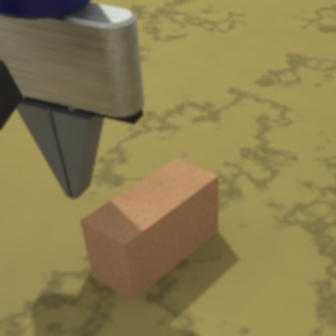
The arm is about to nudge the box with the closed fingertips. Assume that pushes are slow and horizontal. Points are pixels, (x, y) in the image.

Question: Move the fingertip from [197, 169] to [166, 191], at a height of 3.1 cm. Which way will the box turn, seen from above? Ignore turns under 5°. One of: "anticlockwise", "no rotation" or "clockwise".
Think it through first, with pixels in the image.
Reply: In the image, it goes mostly left.
The center of mass is at [156, 225]. Projected to the push's height, it's at [155, 219].
The push's line passes above the center of mass.
Pushing left, above the center of mass, turns it counterclockwise.
Answer: anticlockwise
